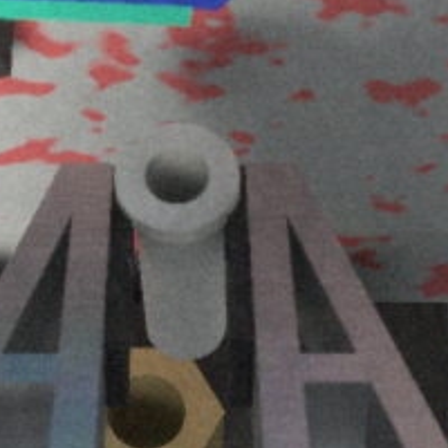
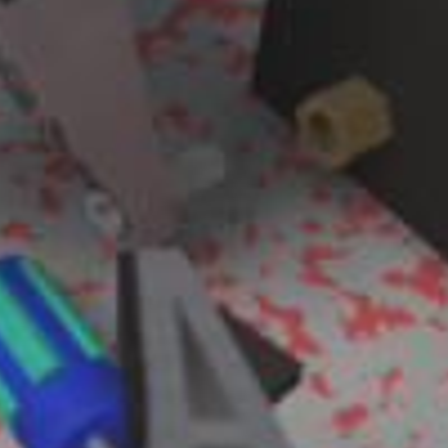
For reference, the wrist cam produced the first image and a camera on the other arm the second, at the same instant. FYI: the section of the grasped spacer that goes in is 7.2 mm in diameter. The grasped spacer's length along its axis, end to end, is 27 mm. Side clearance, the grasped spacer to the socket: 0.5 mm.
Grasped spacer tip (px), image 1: [186, 323]
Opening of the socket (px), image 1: [146, 411]
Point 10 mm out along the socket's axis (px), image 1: [144, 378]
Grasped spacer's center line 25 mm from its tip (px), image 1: [177, 188]
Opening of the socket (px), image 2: [322, 132]
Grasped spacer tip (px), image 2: [214, 159]
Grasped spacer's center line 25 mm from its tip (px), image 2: [112, 211]
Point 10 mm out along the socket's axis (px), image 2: [285, 148]
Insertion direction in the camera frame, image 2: [0.82, -0.34, 0.45]
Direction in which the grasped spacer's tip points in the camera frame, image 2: [0.81, -0.40, 0.43]
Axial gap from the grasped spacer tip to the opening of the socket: 24.8 mm
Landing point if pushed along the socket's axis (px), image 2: [309, 120]
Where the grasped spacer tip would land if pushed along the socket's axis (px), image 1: [185, 413]

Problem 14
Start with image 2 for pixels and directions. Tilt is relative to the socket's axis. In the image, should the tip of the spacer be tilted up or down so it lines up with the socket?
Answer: down

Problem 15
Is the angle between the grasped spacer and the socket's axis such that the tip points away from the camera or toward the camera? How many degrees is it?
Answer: Toward, 1.4 degrees

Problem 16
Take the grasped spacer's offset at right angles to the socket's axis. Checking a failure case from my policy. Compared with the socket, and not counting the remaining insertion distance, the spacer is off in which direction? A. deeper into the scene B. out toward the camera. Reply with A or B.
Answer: A

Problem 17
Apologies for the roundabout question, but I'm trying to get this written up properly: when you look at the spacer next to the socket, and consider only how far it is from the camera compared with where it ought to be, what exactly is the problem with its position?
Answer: It's too far from the camera

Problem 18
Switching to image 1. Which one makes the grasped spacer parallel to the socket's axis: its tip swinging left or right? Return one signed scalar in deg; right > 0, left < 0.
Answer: -1.7

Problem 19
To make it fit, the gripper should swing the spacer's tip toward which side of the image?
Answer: Left

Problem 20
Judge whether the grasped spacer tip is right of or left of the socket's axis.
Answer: Right

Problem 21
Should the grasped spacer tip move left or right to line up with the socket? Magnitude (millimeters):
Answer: Left, 4.1 mm
